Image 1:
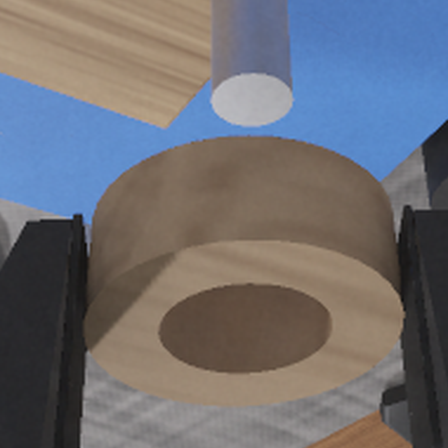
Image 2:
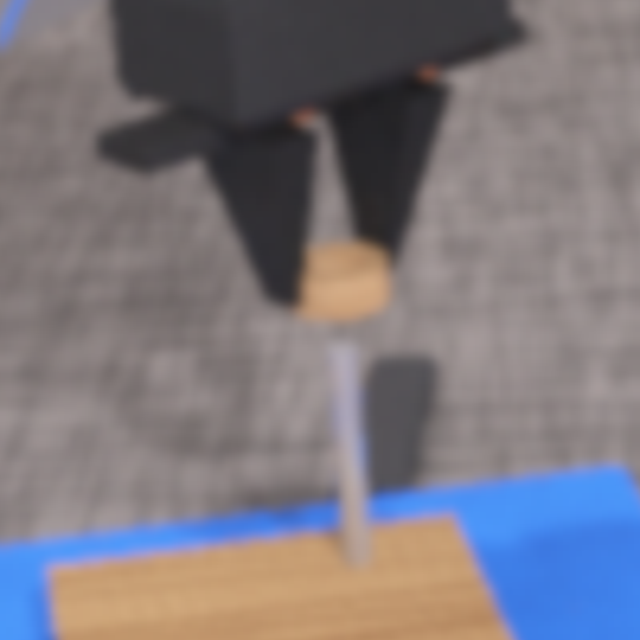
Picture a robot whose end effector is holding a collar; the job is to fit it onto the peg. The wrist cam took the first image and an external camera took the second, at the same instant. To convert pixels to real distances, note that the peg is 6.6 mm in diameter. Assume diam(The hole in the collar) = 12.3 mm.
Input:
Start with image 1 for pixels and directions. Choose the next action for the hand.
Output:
It's lined up and straight, so slide it straight on.
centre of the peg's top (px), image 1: (252, 100)
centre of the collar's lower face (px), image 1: (245, 226)
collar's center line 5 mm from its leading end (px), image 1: (245, 282)
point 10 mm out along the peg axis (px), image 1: (255, 200)
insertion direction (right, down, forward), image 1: [-0.11, -0.74, 0.66]
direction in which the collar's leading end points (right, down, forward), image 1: [-0.11, -0.74, 0.66]
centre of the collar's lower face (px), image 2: (338, 301)
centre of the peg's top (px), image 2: (341, 347)
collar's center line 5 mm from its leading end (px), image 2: (336, 280)
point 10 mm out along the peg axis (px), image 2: (338, 305)
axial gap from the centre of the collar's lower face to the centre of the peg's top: 11.6 mm
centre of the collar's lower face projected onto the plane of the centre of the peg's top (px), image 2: (342, 349)
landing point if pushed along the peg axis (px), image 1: (242, 109)
